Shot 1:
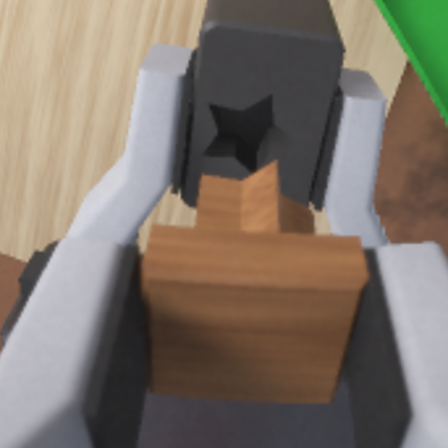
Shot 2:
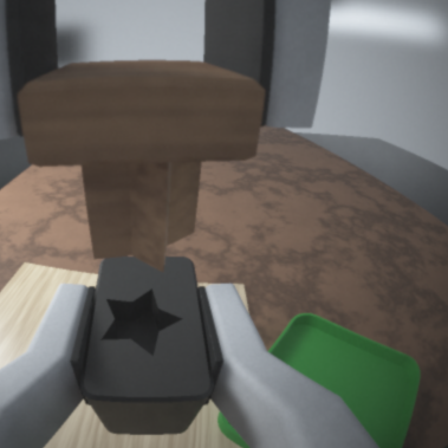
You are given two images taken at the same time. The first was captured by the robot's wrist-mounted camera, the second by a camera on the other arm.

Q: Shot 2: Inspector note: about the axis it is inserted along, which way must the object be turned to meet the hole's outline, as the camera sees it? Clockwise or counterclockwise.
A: clockwise
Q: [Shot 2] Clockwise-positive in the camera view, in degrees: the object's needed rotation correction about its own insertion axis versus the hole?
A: 4°
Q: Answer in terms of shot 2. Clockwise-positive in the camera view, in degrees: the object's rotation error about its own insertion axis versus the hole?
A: -4°
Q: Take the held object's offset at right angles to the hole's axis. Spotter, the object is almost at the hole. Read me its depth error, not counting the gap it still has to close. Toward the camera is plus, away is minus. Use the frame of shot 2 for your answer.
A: -2 mm
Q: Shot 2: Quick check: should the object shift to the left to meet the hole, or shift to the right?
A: It should shift to the left.
